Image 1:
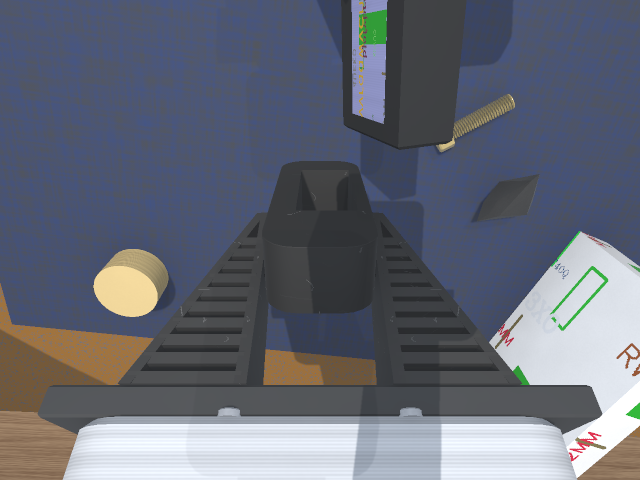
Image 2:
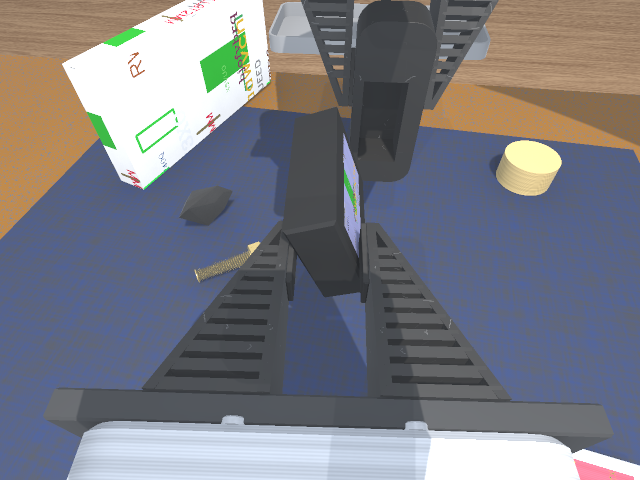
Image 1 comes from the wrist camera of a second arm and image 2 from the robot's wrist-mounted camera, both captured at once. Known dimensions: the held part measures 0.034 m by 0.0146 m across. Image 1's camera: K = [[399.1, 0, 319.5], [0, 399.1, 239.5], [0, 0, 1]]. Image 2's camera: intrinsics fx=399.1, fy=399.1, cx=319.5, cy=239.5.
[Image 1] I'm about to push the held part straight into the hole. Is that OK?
No. Swing the held part's back end 3° right, pivoting on its leading end. Roll it 19° clockwise, as seen from its back end. Shift the held part 18 mm left and 3 mm toward the camera. Then slide it straight in.

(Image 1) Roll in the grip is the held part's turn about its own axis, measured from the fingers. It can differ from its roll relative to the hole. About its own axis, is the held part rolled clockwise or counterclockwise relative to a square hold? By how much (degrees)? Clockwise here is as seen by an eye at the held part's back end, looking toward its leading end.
Counterclockwise, 19°
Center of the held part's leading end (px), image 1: [391, 134]
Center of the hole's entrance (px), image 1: [325, 187]
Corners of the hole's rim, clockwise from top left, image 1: [301, 170], [348, 170], [357, 210], [295, 210]
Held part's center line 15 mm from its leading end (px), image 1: [393, 75]
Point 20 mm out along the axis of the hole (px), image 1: [326, 114]
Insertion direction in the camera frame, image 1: [0.00, 0.90, 0.44]
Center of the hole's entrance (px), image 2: [380, 125]
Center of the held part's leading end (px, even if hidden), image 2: [331, 150]
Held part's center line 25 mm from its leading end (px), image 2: [330, 200]
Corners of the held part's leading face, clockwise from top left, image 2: [298, 118], [335, 108], [359, 178], [328, 185]
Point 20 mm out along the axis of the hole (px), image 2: [381, 159]
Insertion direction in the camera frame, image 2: [0.07, -0.78, 0.63]
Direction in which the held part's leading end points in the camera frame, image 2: [0.03, -0.78, 0.62]
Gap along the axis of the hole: 15 mm
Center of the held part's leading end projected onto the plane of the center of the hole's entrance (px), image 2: [333, 126]
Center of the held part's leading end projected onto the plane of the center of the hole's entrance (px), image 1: [387, 186]

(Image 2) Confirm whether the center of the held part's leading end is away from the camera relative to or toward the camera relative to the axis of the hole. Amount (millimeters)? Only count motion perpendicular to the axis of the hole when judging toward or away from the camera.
0 mm

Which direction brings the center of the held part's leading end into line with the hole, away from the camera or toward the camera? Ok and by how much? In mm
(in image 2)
0 mm

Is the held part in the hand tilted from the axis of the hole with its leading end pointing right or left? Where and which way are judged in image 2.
Left

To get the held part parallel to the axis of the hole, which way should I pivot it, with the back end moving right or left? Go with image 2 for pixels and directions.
Left
